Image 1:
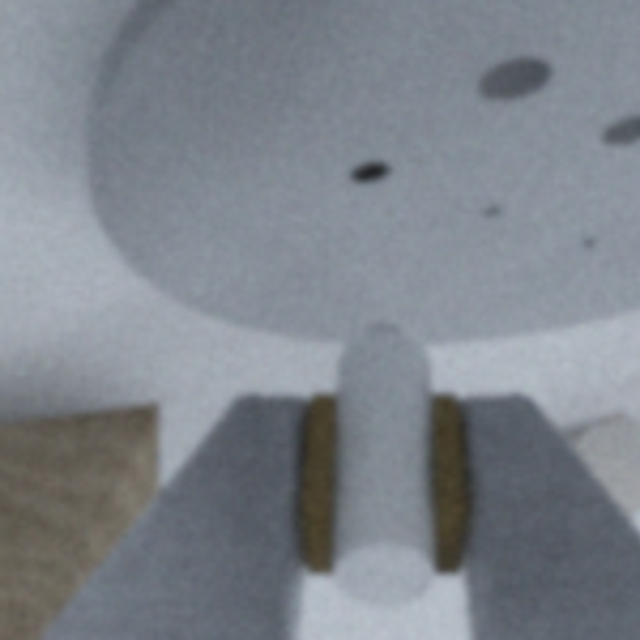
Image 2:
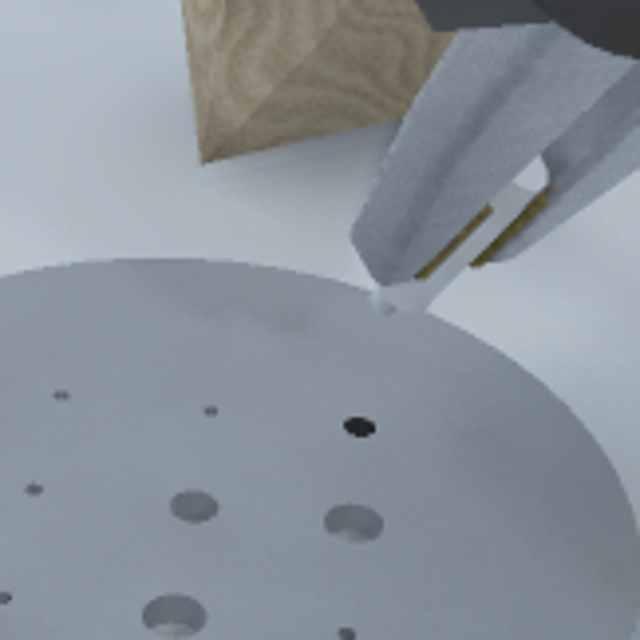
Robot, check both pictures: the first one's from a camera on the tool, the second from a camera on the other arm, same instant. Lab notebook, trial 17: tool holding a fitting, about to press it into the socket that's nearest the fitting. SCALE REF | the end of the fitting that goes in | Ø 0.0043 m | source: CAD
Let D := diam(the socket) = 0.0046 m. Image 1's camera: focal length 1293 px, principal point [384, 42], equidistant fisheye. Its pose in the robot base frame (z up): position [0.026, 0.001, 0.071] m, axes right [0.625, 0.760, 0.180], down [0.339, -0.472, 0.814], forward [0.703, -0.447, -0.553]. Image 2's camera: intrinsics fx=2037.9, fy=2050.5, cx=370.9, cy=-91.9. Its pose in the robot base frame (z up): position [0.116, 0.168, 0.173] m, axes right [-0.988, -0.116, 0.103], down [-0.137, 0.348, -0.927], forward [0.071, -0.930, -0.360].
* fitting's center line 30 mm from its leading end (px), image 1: [384, 556]
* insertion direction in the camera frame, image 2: [-0.10, 0.93, 0.36]
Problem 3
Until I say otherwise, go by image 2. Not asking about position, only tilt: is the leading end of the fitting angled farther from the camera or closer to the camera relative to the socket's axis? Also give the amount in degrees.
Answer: Hard to tell from this view: somewhere between 3° closer and 26° farther. A closer look or another angle would help.
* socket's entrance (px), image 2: [359, 427]
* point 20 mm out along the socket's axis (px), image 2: [374, 302]
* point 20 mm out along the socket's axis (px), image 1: [405, 342]
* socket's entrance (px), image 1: [370, 172]
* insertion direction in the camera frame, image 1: [-0.18, -0.81, 0.55]
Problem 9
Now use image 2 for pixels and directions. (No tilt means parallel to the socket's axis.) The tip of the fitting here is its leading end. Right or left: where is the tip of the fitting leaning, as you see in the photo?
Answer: left
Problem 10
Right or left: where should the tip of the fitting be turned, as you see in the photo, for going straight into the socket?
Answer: right
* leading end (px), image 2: [381, 302]
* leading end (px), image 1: [384, 338]
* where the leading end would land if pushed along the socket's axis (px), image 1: [352, 177]
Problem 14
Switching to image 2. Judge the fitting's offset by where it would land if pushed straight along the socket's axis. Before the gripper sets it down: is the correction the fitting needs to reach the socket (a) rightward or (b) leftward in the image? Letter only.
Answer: b
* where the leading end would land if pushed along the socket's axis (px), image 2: [367, 420]
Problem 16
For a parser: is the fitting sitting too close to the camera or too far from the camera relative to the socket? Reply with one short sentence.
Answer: It is too far from the camera.
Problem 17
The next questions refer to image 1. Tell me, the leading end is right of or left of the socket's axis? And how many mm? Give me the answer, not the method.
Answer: left, 2.0 mm
